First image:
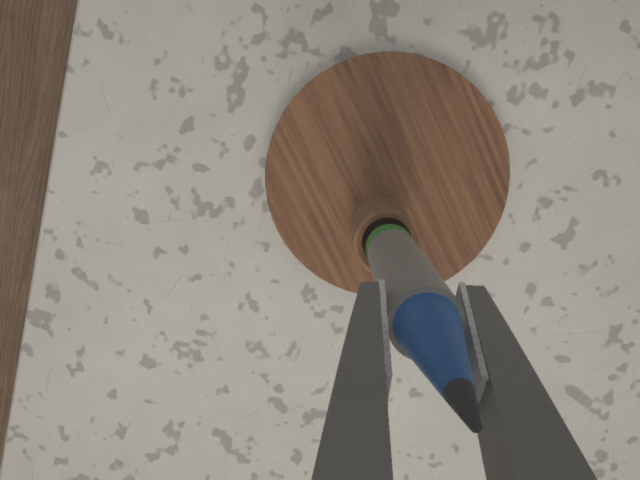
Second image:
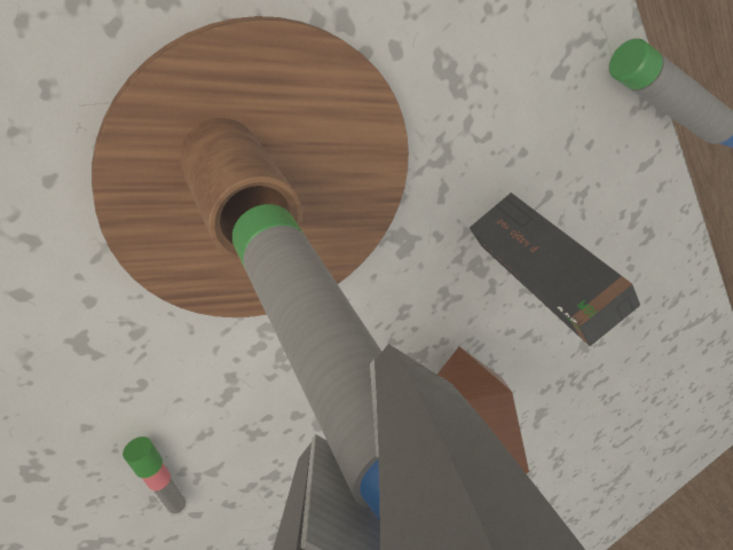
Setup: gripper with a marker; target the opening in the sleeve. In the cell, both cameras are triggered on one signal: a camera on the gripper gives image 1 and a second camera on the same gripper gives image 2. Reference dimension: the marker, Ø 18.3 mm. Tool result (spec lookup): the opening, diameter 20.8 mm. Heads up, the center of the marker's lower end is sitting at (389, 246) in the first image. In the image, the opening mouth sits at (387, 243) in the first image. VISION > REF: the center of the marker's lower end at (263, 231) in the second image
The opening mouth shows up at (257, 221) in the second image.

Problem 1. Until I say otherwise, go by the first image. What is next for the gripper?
It's lined up and straight, so guide it straight in.
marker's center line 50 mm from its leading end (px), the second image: (326, 342)
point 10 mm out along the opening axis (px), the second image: (267, 238)
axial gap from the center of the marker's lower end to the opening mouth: 6.2 mm
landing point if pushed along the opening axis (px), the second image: (257, 221)
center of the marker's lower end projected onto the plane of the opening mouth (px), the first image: (387, 243)
